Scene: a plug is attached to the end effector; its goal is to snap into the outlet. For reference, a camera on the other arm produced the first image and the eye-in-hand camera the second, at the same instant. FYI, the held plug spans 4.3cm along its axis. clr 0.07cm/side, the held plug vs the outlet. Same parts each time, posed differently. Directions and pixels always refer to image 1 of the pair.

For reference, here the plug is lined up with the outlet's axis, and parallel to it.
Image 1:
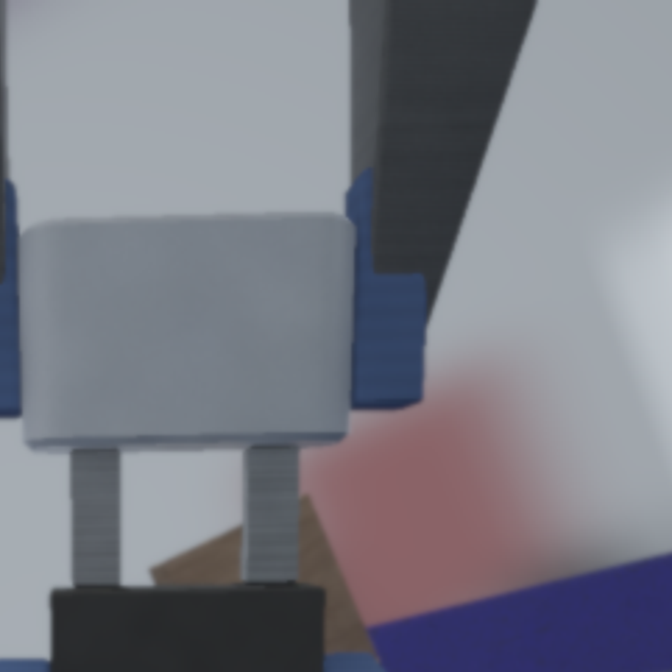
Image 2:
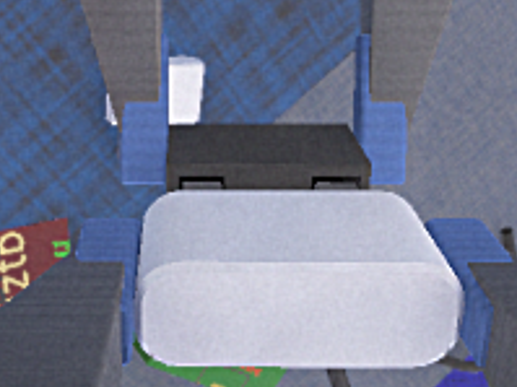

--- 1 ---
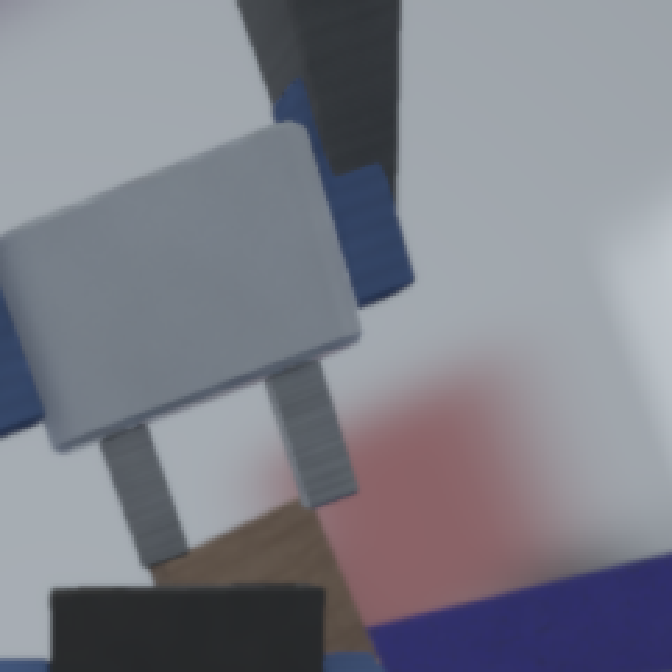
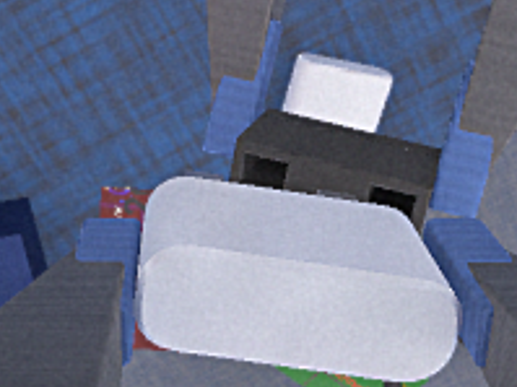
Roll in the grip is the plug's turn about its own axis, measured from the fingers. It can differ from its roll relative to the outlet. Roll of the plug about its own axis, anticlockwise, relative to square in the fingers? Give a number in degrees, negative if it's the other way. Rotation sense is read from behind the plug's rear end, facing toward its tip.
-9
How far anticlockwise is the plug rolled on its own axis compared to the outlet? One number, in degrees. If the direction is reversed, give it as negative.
0
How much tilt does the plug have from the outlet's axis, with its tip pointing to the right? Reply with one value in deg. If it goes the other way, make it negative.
18
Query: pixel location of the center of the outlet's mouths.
(182, 586)
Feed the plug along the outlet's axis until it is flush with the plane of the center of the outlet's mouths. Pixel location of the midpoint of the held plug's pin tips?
(247, 585)

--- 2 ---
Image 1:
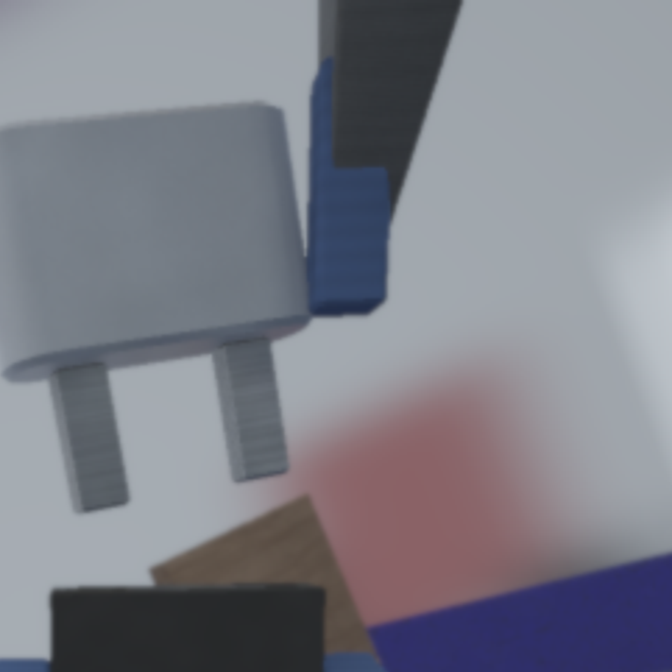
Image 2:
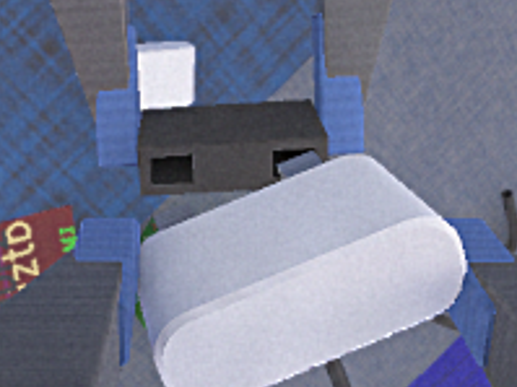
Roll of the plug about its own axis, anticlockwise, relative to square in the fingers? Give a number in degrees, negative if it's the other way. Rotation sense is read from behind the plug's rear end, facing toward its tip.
21
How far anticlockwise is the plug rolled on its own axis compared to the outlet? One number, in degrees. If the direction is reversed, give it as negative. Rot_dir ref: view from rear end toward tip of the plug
17
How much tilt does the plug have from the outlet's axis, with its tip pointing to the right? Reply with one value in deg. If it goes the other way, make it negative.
10
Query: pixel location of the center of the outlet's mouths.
(182, 586)
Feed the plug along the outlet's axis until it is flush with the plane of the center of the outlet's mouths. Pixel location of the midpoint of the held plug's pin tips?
(183, 586)

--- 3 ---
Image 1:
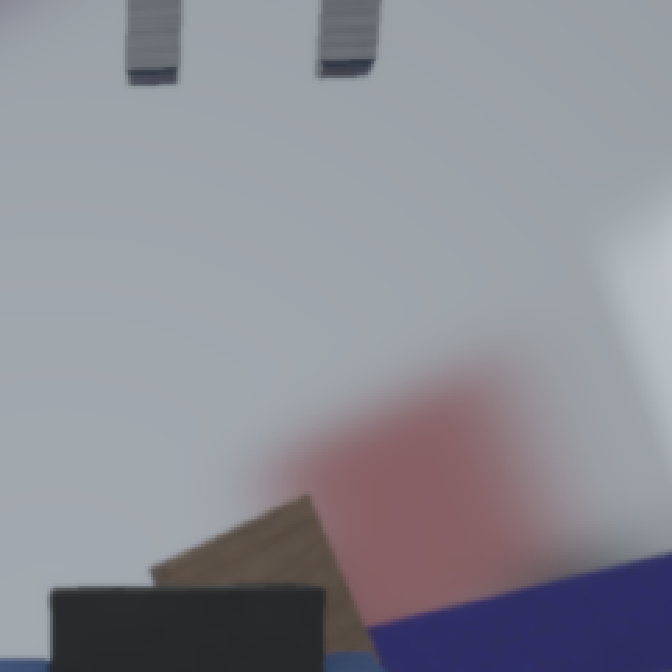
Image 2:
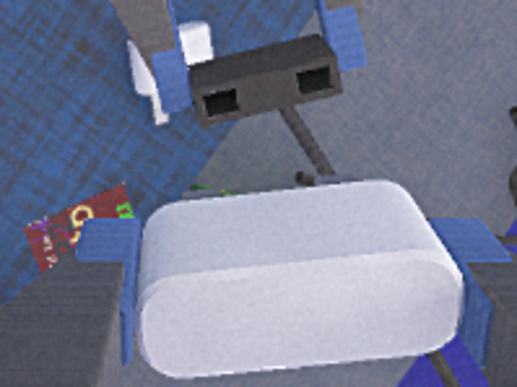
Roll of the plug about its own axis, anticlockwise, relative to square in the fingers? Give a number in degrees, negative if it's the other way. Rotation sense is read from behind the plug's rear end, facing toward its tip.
7
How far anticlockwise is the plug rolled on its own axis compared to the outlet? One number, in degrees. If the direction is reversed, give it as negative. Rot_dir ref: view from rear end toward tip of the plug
-6
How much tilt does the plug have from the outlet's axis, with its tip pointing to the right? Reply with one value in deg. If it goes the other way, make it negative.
-2
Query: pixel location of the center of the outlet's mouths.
(182, 586)
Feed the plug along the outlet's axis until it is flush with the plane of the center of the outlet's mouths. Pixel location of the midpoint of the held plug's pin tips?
(241, 586)

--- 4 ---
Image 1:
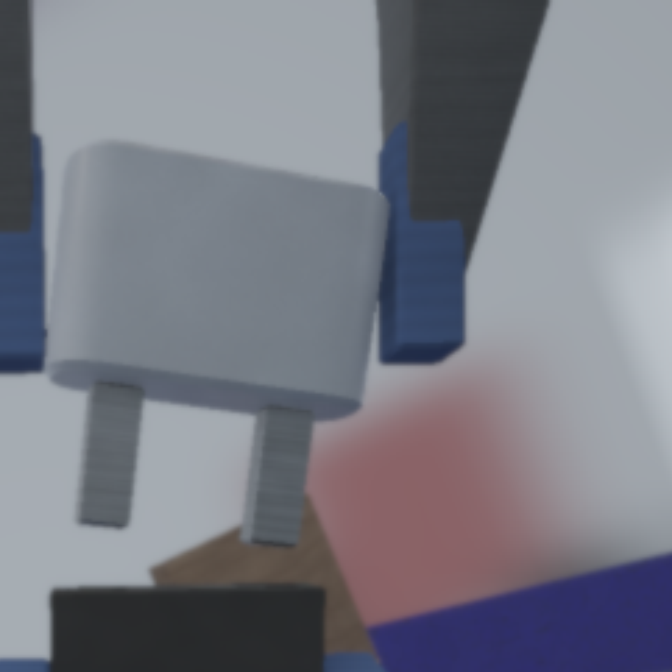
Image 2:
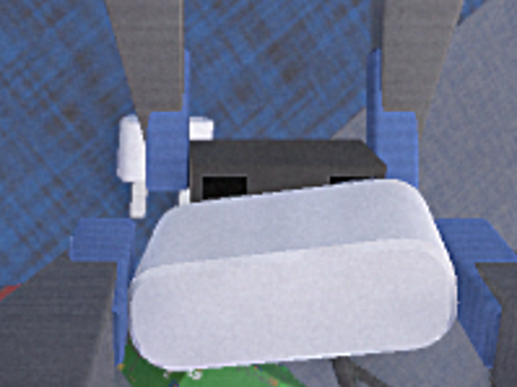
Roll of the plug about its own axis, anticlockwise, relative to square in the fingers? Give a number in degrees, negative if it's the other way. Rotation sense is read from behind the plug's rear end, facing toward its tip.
10
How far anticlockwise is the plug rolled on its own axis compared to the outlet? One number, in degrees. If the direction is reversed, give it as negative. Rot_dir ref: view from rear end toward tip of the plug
10
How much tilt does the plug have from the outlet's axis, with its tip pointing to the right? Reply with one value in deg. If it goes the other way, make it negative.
-7
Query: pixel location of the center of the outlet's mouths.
(182, 586)
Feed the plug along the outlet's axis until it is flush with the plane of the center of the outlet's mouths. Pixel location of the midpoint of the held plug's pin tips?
(185, 586)

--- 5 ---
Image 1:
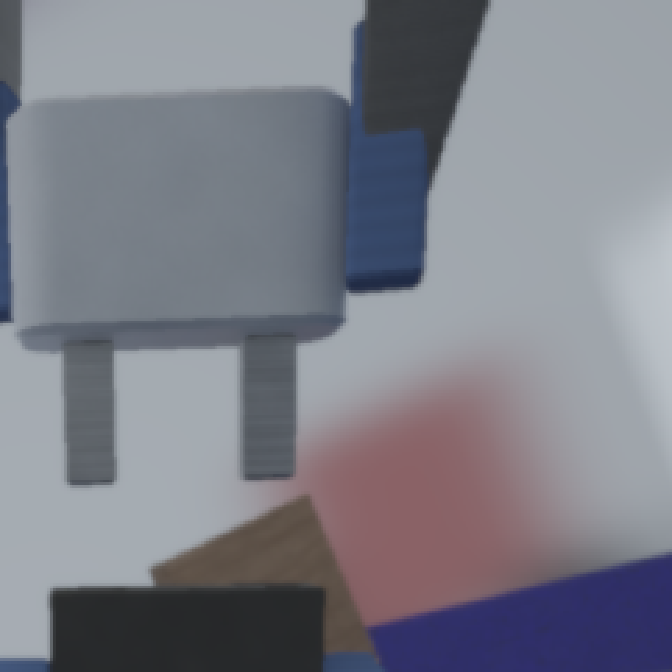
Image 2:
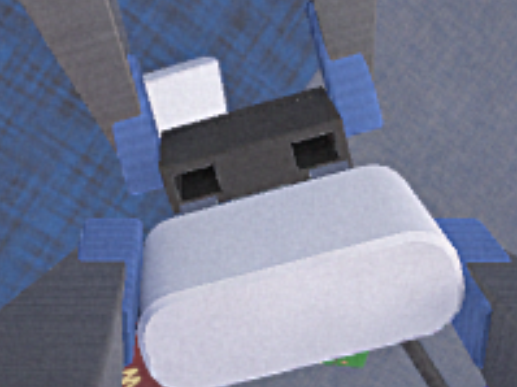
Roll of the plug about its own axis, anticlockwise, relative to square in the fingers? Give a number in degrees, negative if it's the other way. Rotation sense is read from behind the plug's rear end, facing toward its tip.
16
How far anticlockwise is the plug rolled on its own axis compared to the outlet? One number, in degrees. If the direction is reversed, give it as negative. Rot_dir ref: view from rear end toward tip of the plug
0
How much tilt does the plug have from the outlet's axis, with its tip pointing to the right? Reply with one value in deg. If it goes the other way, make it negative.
1
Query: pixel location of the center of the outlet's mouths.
(182, 586)
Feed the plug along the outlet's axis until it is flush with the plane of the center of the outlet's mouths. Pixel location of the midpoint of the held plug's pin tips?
(178, 586)
